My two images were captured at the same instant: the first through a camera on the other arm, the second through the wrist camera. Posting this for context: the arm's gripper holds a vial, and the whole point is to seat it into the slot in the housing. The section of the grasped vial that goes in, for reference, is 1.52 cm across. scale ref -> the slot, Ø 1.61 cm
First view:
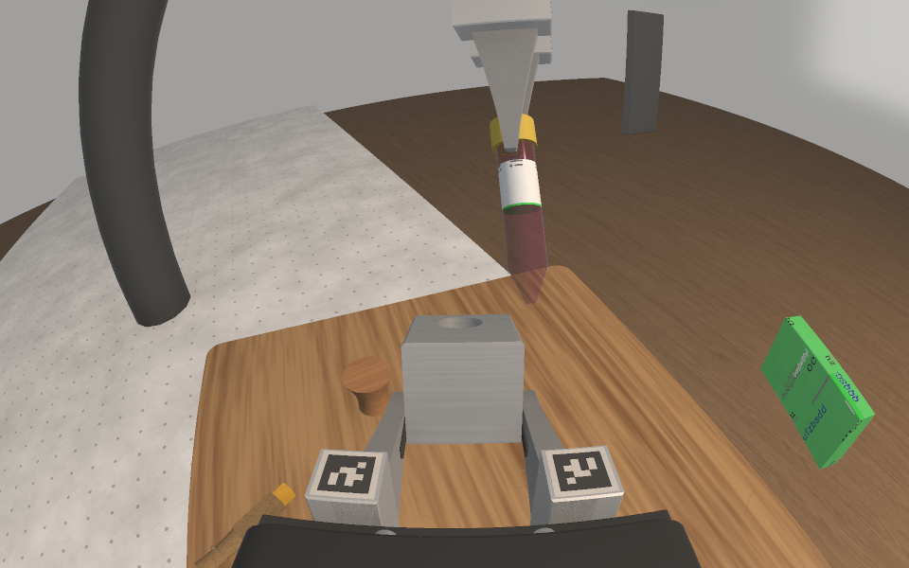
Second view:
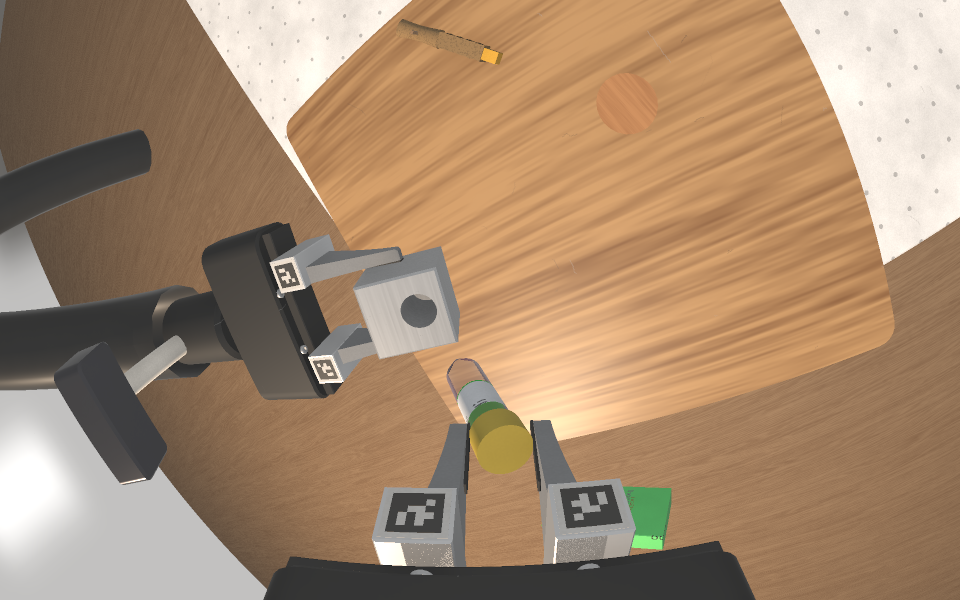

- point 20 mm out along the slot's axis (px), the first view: x=458, y=265
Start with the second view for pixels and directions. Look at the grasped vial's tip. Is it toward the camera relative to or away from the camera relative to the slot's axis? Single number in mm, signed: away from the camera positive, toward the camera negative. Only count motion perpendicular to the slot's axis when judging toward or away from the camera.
20.2
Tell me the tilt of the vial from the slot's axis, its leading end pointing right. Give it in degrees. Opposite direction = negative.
-12
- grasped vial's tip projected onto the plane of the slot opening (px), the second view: x=458, y=358
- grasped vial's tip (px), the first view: x=531, y=303
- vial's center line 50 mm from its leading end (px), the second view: x=486, y=415
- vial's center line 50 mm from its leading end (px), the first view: x=518, y=175
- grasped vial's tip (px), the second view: x=457, y=362
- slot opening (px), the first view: x=459, y=322
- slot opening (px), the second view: x=418, y=311
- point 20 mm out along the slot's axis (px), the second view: x=413, y=331
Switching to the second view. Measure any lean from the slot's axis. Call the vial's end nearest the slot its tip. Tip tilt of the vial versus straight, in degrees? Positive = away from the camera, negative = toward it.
+9°
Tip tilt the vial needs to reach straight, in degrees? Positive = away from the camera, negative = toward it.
-9°
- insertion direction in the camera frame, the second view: [-0.02, -0.37, 0.93]
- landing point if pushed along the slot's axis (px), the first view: x=530, y=314
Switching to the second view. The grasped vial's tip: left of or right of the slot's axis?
right
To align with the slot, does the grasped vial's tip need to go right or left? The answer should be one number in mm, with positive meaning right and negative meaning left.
-20.4
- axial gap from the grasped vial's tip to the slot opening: 4.2 mm
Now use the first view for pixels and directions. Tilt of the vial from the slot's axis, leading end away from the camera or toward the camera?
toward
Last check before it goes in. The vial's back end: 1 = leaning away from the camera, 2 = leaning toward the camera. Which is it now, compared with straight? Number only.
1
